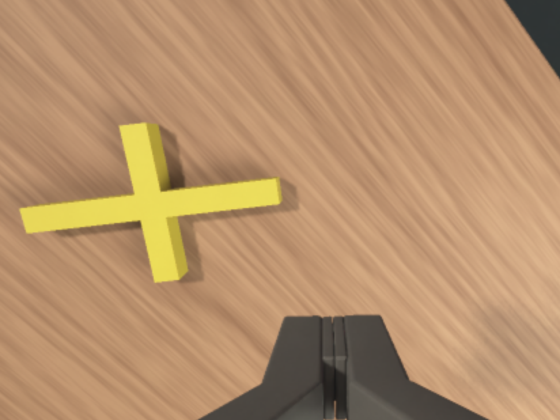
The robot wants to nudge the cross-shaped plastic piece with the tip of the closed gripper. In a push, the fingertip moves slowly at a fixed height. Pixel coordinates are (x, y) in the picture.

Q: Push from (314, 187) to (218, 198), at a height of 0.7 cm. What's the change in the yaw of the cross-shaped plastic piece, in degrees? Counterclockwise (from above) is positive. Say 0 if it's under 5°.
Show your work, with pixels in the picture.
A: In the picture, it goes mostly left.
The center of mass is at (156, 204).
The push's line passes through the center of mass.
Pushing left, through the center of mass, slides it with almost no turn.
Answer: 0
